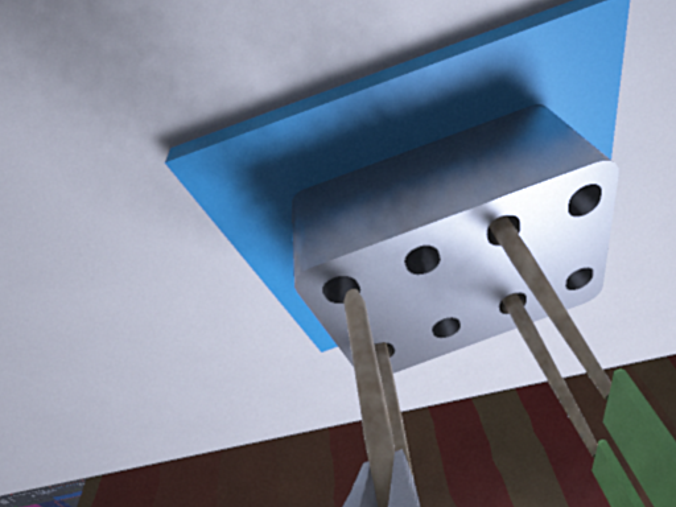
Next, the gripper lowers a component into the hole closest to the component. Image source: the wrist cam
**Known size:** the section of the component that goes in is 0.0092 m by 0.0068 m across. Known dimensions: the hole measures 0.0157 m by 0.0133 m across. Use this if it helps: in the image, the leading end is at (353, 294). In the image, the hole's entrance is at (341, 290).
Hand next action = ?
Move the component 3.8 mm left. Then slide it straight in.
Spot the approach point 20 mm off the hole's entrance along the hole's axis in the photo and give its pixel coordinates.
(348, 337)
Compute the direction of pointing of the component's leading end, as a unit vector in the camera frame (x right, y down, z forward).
[-0.23, -0.62, 0.75]
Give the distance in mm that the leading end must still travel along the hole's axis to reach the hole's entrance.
4.3 mm
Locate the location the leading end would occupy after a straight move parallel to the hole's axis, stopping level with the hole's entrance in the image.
(351, 284)
